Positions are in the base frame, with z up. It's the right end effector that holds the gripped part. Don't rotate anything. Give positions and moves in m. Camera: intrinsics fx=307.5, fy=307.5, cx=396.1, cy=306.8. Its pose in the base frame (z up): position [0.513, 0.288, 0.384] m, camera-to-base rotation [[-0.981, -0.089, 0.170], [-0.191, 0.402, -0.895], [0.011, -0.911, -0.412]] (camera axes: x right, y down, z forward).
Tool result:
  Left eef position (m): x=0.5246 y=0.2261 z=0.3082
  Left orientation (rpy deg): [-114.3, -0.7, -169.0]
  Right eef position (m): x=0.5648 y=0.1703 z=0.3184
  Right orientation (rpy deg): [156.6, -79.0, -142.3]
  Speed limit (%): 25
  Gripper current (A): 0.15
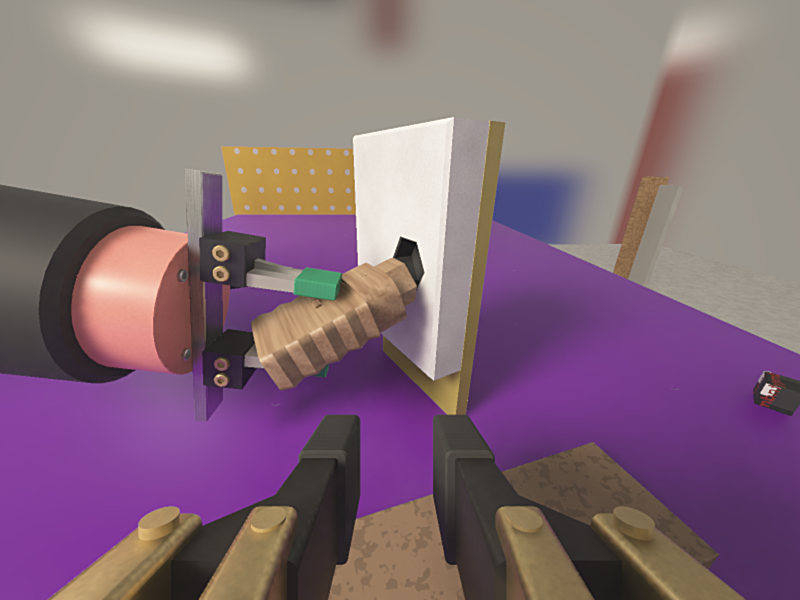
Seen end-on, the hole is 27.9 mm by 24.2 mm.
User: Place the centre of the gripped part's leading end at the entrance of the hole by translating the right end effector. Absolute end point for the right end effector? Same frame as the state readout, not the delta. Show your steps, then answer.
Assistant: Now at x=0.5648 y=0.1703 z=0.3184
Move by x=-0.0003 y=-0.0075 z=0.0049
x: 0.5648 - 0.0003 = 0.5645
y: 0.1703 - 0.0075 = 0.1628
z: 0.3184 + 0.0049 = 0.3233
Answer: x=0.5645 y=0.1628 z=0.3233
